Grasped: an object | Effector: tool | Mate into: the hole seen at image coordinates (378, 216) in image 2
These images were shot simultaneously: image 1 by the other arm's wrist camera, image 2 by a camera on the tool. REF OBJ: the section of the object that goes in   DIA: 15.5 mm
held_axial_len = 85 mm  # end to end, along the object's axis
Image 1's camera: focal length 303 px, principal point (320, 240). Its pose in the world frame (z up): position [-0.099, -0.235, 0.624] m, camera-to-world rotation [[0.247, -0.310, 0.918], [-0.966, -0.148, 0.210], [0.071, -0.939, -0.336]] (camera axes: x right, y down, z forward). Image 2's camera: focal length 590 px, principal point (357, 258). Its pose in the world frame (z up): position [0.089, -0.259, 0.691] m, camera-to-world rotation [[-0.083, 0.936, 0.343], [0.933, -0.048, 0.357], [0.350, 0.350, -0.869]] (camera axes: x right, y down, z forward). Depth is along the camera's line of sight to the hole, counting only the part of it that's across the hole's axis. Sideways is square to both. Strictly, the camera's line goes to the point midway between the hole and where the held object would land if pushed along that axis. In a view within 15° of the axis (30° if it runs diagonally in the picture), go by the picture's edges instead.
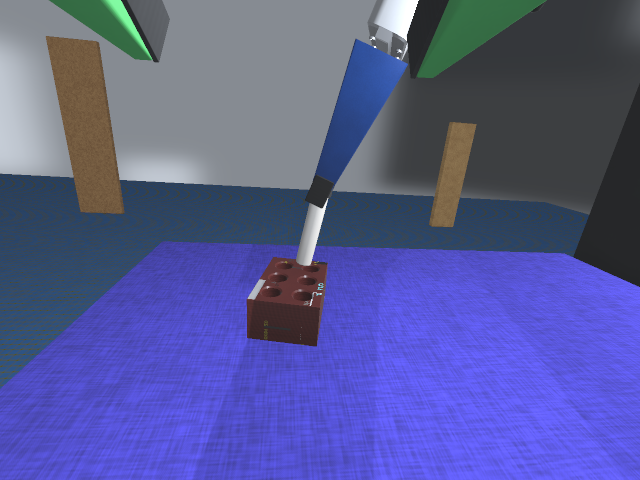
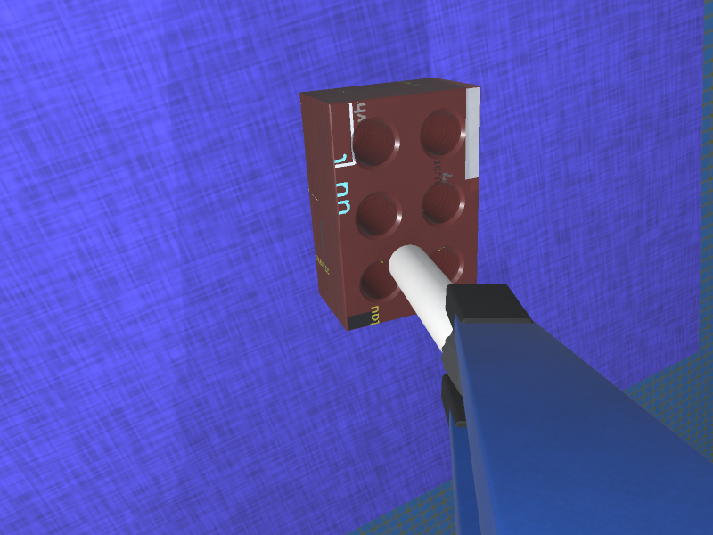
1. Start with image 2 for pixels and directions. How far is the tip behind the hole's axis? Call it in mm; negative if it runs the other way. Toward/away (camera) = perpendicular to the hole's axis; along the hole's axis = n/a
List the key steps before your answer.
Image 2: tip at (407, 263), hole at (378, 216)
Image 1: tip at (303, 262), hole at (307, 280)
Let g be the gap along the axis, d the offset away from image 2's camera, and s the offset downward in image 2
s ≈ 7.2 mm
In image 2 it looks 19.8 mm out along the axis: 0.48 g + 0.88 d - 0.03 s = 19.8
In image 1 it looks 17.5 mm out along the axis: 0.89 g + 0.36 d + 0.29 s = 17.5
Solving: g = 10.4 mm, d = 17.1 mm
Final answer: 17.1
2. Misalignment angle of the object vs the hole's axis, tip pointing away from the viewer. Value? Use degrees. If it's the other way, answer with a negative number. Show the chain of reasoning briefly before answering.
Tip at (407, 263)
30 mm back along its center line: (430, 292)
If it were straight, that would be at (445, 294)
The difference has a component of 11.3 px toward the viewer
At about 2.35 px/mm, that's 11.3 / 2.35 = 4.8 mm
Its rear end leans asin(4.8 / 30) = 9° that way, so its tip points away from the viewer
Final answer: 9
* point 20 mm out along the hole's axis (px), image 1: (308, 261)
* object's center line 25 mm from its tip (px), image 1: (308, 240)
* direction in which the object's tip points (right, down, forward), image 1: [-0.24, 0.89, 0.39]
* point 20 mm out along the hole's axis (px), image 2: (400, 232)
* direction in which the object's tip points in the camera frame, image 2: [-0.18, -0.33, 0.93]
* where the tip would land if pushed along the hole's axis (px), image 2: (396, 253)
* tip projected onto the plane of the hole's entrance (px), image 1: (302, 271)
